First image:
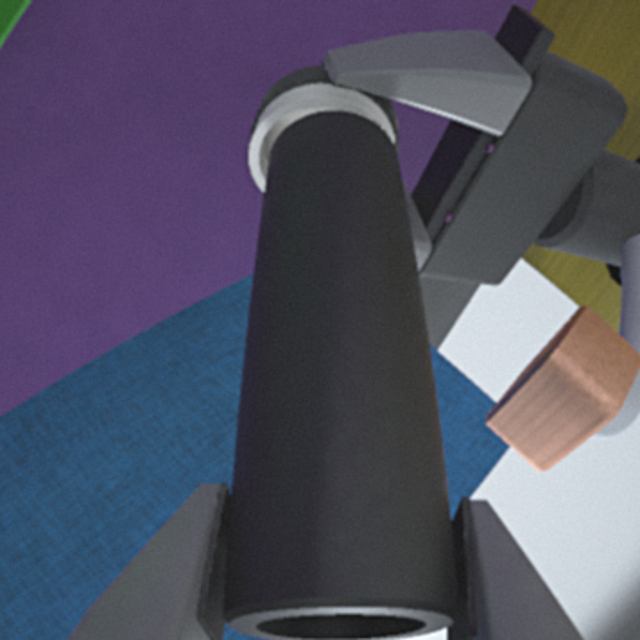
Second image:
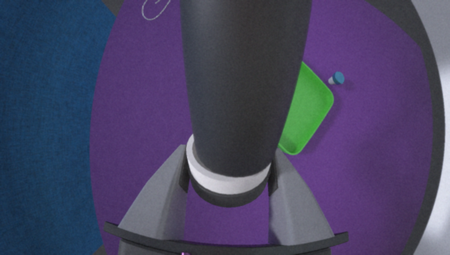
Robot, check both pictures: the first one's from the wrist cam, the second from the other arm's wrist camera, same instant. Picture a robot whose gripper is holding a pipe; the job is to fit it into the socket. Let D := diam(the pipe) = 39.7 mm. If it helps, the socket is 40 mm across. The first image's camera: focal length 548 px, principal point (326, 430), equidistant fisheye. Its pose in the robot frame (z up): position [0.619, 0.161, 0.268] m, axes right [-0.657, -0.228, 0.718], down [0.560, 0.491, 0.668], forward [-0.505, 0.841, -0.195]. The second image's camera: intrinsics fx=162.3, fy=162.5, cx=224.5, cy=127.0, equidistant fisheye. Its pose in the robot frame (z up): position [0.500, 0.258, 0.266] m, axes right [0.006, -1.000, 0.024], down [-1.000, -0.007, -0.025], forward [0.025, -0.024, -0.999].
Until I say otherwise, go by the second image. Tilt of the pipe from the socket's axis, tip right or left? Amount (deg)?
Left, 1°

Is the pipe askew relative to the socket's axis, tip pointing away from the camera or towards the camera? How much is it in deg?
Away, 4°

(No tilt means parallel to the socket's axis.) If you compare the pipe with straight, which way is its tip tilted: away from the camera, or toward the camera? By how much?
Away from the camera, 4 degrees

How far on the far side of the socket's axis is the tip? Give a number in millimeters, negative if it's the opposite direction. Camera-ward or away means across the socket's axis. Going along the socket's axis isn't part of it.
-3.2

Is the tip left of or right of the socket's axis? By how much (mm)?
Right, 2.8 mm

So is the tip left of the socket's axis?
No

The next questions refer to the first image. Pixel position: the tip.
(333, 166)

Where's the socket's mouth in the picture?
(321, 162)

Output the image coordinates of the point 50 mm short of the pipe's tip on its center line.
(335, 276)

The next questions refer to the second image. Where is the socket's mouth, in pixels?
(230, 145)

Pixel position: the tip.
(235, 142)

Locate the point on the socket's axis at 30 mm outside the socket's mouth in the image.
(231, 92)

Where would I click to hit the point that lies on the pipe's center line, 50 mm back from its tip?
(243, 34)

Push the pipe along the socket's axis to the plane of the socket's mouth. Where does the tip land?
(235, 149)

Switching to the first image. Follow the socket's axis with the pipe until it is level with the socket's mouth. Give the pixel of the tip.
(334, 158)

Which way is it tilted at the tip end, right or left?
left

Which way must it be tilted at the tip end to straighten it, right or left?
right
